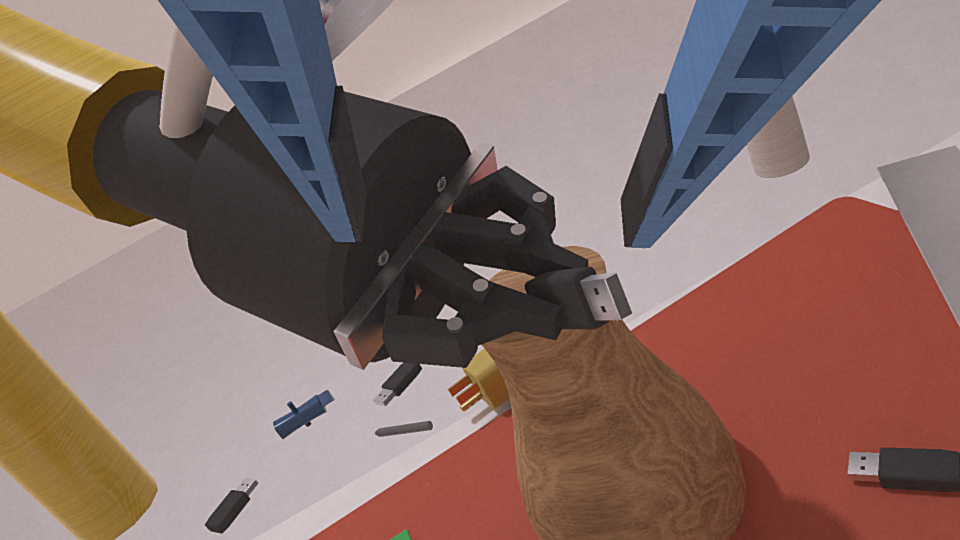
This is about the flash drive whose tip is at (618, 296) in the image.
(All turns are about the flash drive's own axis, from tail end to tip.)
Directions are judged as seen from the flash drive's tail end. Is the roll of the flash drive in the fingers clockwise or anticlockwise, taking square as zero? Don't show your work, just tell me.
Anticlockwise

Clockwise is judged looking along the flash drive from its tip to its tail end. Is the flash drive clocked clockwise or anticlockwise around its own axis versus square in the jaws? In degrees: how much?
25 deg clockwise

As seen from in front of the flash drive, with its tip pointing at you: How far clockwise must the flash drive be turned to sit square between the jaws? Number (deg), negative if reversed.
-25

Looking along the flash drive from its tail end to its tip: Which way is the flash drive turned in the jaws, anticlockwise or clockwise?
Anticlockwise
